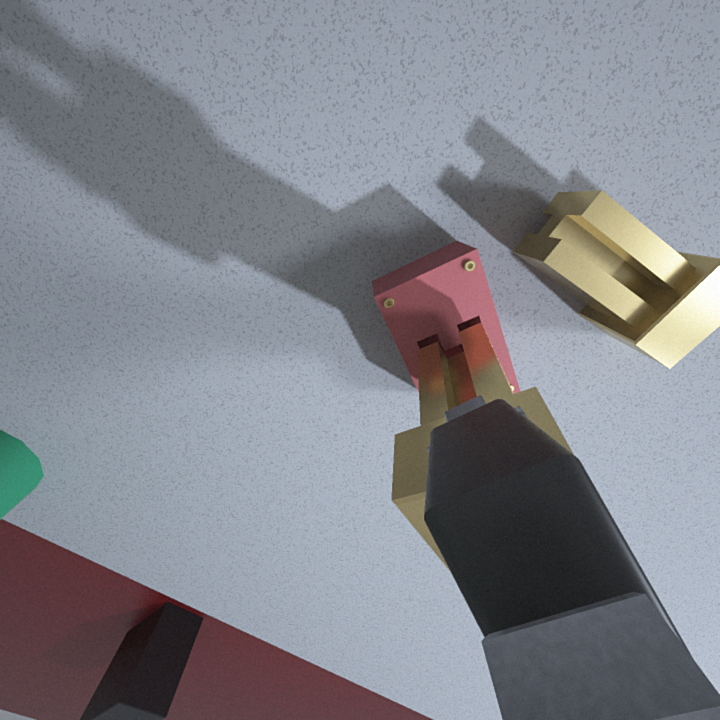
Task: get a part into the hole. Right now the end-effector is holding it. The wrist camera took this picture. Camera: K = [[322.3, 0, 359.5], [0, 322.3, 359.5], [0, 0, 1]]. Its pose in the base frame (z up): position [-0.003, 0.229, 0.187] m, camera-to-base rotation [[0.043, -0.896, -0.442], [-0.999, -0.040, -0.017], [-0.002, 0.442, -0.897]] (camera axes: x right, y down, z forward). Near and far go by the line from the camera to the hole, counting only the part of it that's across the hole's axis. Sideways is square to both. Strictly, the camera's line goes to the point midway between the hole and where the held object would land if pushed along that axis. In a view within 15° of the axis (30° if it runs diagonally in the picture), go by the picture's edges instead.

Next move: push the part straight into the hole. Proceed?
No. Swing the part's back end 9 degrees to the right, pivoting on its tip. Turn it 6 degrees clockwise, as seen from its back end. Then push it straight in.
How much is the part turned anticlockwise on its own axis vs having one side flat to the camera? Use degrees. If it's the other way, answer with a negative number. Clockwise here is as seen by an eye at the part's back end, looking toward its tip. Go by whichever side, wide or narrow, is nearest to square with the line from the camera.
+11
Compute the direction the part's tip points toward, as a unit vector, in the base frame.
[0.10, -0.12, -0.99]
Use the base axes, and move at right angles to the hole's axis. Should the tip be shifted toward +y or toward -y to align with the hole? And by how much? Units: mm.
0.0 mm
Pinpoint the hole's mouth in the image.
[457, 355]
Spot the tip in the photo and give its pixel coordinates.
[461, 362]
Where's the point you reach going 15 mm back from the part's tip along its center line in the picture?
[465, 379]
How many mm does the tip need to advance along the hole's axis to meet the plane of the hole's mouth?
7.7 mm
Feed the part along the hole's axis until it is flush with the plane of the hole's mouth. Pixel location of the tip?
[457, 355]
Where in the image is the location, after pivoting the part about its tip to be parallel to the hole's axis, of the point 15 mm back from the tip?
[470, 377]
